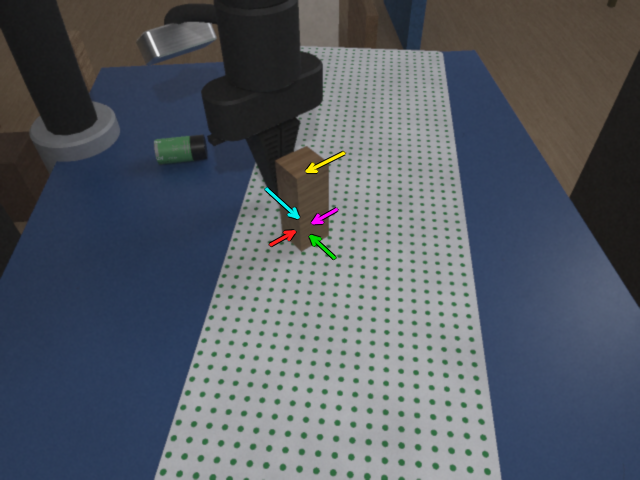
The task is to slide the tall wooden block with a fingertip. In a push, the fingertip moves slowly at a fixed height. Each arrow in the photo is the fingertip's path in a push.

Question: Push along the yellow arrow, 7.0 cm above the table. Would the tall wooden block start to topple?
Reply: Yes.
